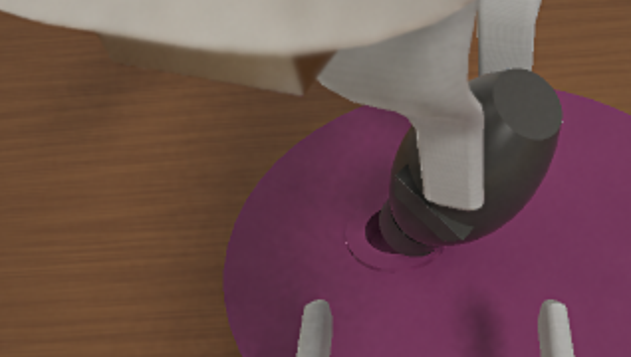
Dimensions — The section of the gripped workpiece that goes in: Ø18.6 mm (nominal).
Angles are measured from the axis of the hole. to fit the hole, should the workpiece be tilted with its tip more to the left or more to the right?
right
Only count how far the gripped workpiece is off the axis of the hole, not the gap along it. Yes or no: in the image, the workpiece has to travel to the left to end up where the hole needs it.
Yes
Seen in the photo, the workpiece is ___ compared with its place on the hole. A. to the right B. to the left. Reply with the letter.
A
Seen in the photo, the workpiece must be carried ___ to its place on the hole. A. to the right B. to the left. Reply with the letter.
B
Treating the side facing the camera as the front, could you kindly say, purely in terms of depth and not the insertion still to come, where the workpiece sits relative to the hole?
In front of it
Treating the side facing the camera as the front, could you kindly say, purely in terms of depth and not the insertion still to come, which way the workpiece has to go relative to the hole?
Toward the back
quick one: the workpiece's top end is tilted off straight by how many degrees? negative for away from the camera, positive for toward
+25°
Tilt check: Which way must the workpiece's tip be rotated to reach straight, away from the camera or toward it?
The tip must be rotated 25° toward the camera.
